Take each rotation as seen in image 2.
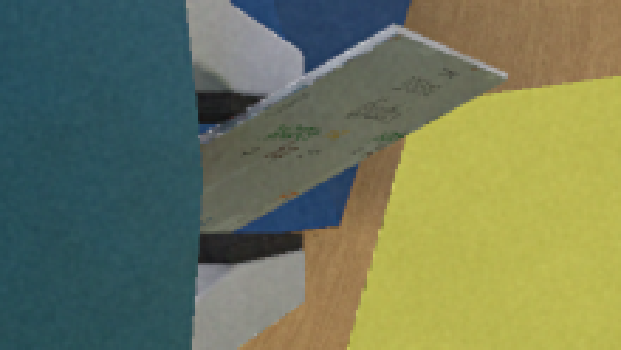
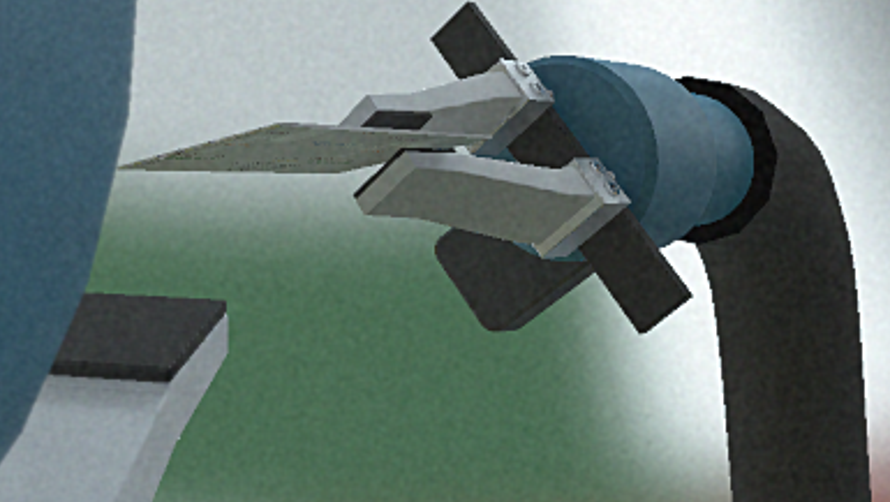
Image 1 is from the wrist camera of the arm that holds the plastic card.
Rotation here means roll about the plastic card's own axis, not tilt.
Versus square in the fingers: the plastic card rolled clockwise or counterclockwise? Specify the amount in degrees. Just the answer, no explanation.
28 degrees clockwise
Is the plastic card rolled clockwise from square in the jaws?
Yes
